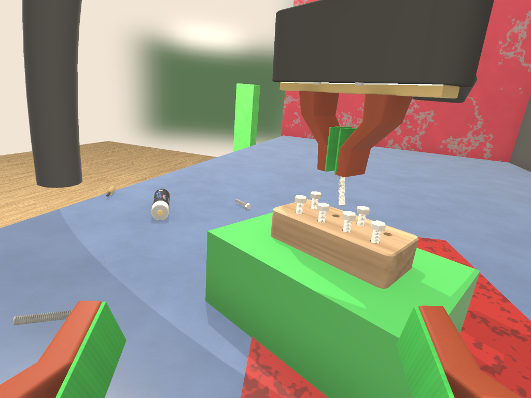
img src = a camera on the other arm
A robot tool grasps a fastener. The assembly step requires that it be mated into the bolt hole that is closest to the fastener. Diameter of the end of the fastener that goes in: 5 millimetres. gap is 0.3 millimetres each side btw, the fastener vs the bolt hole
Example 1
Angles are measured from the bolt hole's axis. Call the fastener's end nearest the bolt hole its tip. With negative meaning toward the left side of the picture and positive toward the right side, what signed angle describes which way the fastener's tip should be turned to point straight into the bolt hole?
-9°

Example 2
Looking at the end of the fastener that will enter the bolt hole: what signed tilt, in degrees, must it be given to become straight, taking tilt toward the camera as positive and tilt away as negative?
-12°

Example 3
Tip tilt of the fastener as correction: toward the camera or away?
As correction, the tip should be tilted 12° away from the camera.

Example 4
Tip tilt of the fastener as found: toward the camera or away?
As found, the tip is tilted 12° toward the camera.

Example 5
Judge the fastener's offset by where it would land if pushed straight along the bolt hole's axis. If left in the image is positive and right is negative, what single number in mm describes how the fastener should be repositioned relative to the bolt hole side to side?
+2.8 mm

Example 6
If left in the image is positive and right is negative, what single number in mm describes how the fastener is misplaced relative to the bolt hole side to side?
-2.8 mm

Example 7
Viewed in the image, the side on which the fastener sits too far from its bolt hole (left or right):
Right
